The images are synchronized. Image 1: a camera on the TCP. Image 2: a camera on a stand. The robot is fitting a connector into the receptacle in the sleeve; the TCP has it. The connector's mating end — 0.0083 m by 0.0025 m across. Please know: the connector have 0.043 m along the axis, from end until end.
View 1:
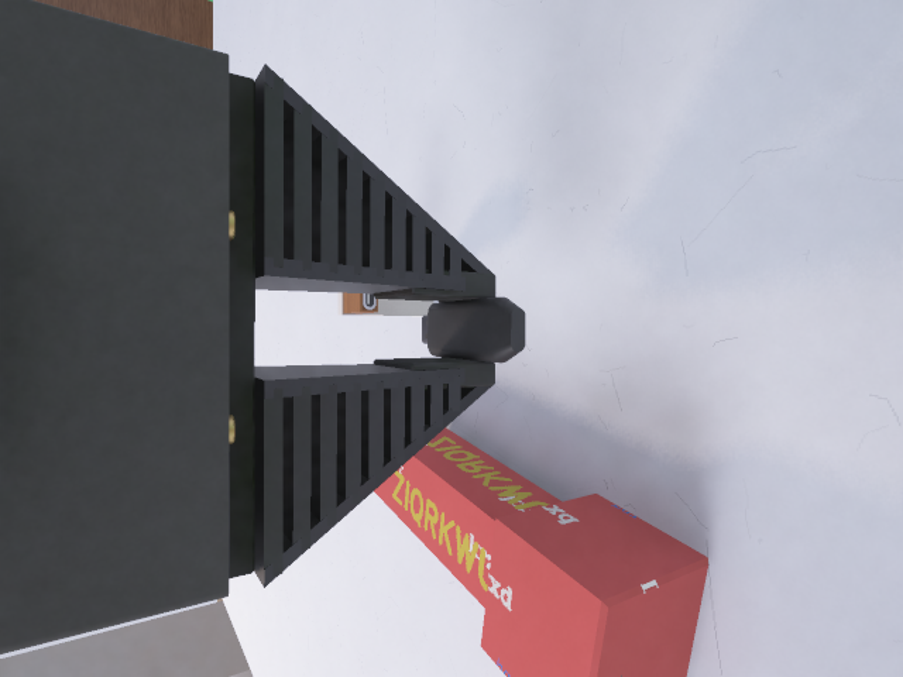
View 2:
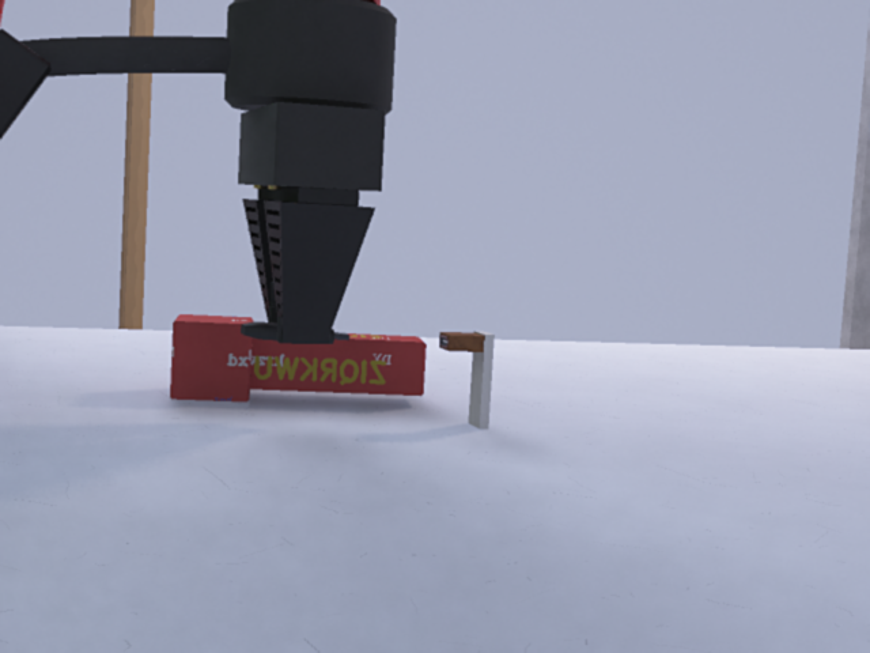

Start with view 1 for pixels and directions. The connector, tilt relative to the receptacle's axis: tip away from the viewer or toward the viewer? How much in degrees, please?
2° away

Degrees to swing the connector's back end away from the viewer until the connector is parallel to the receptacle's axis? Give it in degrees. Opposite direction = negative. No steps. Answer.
2
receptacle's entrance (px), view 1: (369, 294)
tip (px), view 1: (425, 329)
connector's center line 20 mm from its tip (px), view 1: (461, 329)
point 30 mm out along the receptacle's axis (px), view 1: (411, 288)
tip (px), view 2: (347, 336)
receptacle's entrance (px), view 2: (443, 341)
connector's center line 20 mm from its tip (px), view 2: (299, 333)
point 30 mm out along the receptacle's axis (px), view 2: (373, 339)
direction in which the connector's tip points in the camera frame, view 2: [0.95, 0.07, 0.31]
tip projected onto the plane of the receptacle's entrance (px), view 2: (434, 338)
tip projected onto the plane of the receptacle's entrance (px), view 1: (370, 329)
